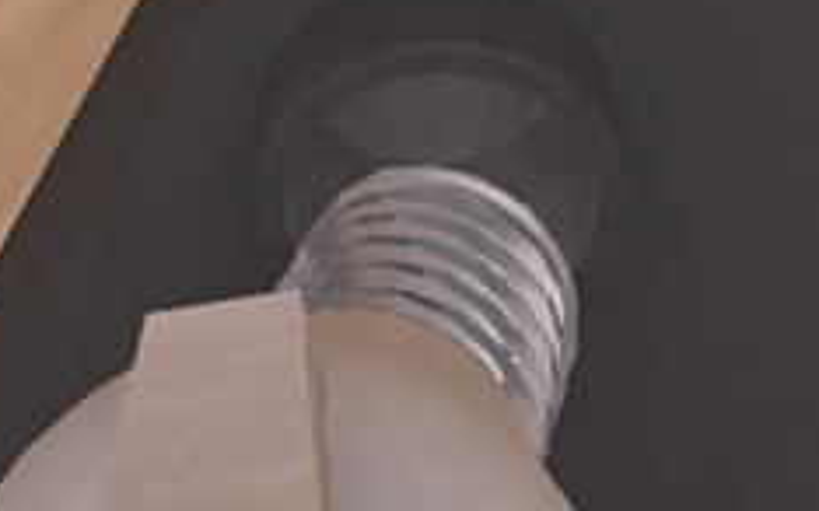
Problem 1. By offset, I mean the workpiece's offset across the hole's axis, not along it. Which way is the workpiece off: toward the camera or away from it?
Away from the camera, 3.3 mm.

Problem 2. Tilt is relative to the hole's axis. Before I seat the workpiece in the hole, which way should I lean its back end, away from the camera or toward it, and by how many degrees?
Away from the camera, by 9 degrees.

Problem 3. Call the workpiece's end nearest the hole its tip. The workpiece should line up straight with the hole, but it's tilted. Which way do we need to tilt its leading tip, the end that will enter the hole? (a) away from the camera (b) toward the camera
b

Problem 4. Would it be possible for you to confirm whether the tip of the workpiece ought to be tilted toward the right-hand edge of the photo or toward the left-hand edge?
It ought to be tilted toward the left-hand edge.
